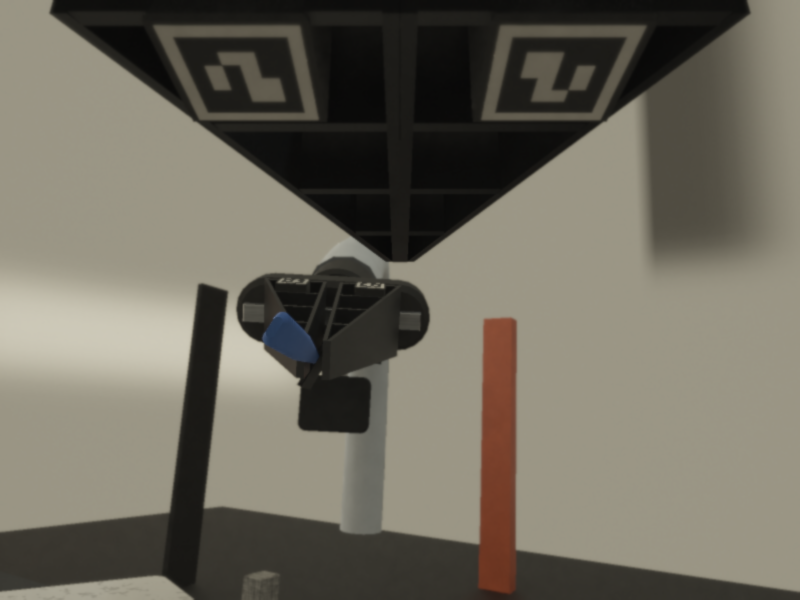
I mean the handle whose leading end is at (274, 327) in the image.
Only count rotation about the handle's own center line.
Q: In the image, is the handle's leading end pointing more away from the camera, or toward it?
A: Toward

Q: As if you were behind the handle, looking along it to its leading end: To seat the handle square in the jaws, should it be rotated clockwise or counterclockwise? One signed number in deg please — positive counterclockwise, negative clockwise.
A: -28

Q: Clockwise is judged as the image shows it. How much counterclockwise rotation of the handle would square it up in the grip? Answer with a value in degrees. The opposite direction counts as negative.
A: 28

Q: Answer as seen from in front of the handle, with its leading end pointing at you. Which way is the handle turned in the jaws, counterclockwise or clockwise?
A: Clockwise

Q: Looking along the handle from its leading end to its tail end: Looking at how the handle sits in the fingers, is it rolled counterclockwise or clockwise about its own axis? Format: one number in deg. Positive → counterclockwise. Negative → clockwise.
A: -28
